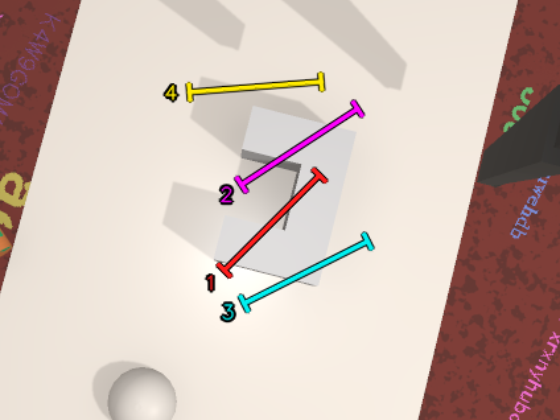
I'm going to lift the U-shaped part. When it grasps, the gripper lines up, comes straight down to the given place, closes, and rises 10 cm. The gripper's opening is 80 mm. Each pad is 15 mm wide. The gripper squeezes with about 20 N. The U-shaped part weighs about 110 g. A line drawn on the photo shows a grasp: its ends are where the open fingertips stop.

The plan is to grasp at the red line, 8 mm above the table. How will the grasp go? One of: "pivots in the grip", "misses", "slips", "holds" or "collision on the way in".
collision on the way in
